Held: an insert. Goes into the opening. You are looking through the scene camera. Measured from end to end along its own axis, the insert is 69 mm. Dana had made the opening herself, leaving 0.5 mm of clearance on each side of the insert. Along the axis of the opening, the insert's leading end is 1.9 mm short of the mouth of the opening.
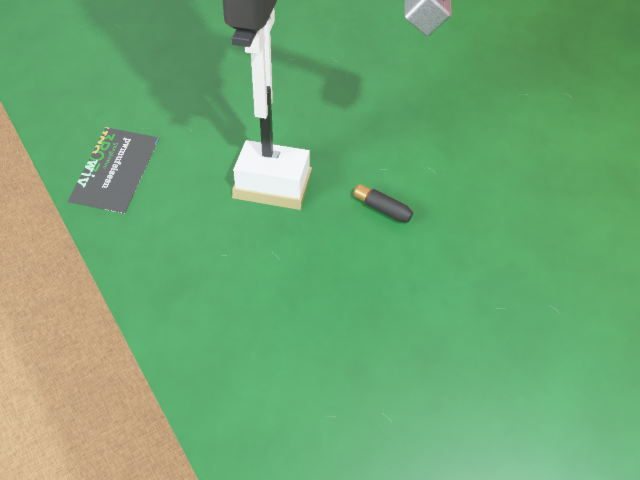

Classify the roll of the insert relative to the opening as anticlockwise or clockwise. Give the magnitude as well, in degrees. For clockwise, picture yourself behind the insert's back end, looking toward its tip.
Can't tell exactly from this view: probably between 21 degrees clockwise and 14 degrees anticlockwise. I'd look again from closer, or from another side.
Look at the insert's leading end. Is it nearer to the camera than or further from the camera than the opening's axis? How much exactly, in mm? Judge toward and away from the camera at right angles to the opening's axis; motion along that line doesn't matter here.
nearer, 2.1 mm
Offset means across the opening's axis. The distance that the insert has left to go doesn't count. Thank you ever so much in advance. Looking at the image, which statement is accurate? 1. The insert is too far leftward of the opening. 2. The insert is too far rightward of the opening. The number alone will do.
1
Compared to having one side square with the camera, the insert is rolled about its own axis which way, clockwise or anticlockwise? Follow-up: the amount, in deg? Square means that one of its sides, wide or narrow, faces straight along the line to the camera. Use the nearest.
Hard to tell from this view: probably between 40 degrees clockwise and 5 degrees clockwise. I'd look again from closer, or from another side.
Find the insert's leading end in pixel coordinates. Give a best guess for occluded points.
(267, 154)
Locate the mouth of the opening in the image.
(274, 154)
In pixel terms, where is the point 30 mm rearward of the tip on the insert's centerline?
(266, 127)
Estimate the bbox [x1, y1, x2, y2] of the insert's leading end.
[262, 150, 273, 157]
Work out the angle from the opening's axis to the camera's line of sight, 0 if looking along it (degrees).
47 degrees
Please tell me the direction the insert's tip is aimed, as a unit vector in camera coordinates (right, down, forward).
[-0.02, 0.64, 0.77]
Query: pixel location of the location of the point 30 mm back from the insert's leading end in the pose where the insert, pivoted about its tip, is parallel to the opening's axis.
(266, 127)
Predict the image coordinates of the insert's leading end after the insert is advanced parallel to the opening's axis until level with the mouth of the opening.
(267, 155)
